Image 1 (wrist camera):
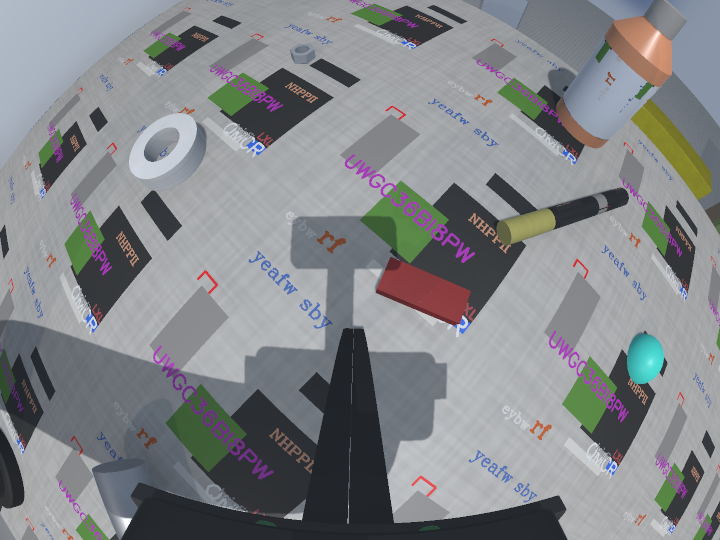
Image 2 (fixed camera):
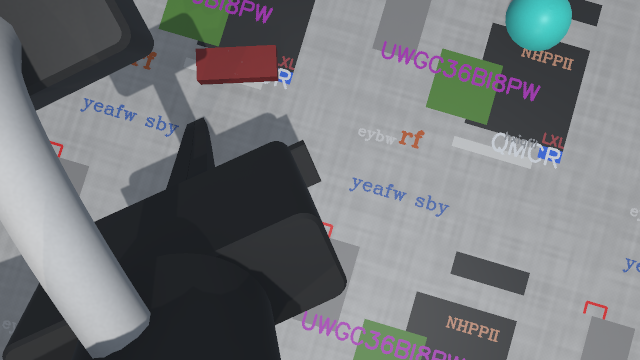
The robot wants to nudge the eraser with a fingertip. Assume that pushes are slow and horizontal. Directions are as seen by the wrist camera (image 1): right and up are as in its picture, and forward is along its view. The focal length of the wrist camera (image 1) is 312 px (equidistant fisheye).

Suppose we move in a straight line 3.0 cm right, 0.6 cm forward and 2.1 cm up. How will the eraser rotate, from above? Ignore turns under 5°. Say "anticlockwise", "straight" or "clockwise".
clockwise

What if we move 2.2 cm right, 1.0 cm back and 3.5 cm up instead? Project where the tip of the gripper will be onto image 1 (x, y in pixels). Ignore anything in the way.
(395, 267)
